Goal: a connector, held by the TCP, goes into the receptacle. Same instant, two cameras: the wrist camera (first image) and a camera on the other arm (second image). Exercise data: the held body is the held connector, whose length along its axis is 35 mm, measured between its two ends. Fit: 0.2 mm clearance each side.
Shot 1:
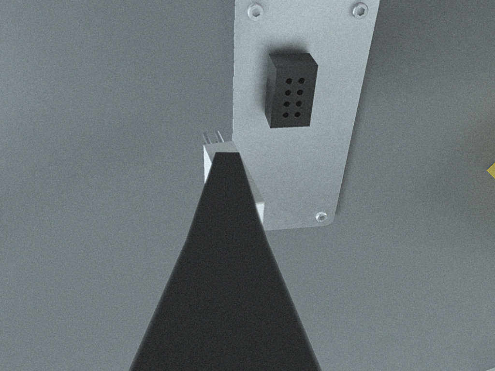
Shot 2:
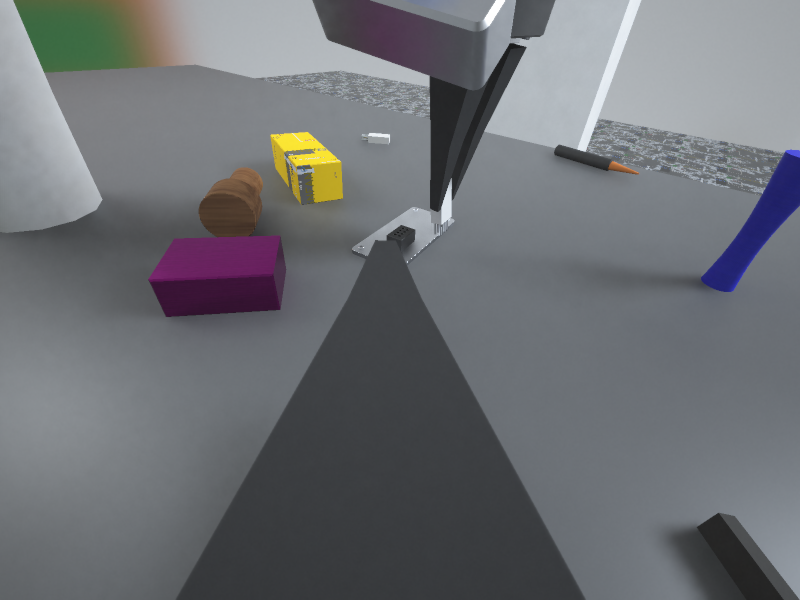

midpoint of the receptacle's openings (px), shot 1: (293, 98)
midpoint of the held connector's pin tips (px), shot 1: (211, 148)
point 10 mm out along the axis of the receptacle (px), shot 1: (302, 115)
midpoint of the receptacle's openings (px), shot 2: (401, 232)
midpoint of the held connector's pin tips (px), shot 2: (441, 231)
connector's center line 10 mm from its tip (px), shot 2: (441, 218)
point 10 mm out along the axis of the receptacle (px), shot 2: (402, 218)
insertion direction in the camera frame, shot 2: [-0.06, 0.78, 0.62]
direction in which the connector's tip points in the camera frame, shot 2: [0.07, 0.83, 0.56]
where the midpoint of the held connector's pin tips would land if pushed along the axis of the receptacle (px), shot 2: (440, 234)
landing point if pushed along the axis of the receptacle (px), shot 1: (210, 145)
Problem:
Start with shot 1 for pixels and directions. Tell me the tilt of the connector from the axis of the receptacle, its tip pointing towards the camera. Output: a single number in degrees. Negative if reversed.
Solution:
3
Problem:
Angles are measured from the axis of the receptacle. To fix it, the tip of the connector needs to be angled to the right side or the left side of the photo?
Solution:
It needs to be angled to the right side.
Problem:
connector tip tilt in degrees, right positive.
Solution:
-8
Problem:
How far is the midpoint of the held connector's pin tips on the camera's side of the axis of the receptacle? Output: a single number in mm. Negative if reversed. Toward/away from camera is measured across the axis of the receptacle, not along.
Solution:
-6.1
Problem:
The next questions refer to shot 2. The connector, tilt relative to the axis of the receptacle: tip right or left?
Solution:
right
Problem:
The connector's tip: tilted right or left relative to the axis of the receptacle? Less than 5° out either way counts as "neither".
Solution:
right
